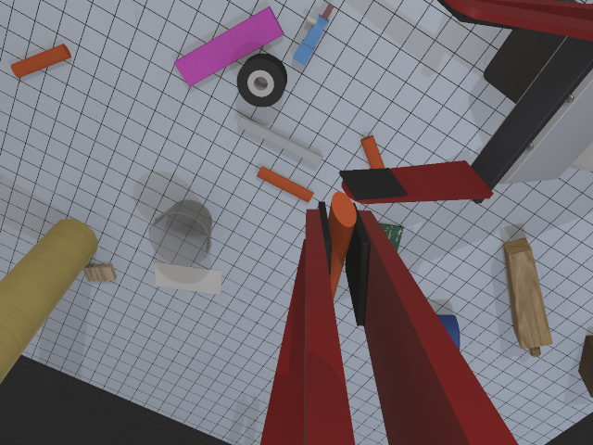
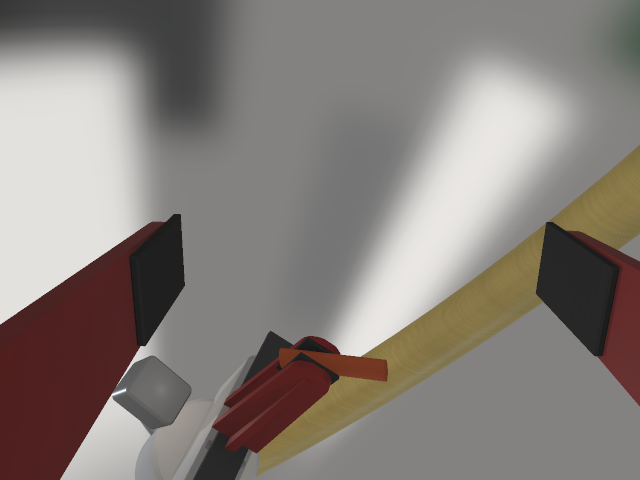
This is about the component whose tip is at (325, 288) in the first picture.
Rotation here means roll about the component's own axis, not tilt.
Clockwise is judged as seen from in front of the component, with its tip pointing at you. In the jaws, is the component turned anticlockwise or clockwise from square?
Clockwise
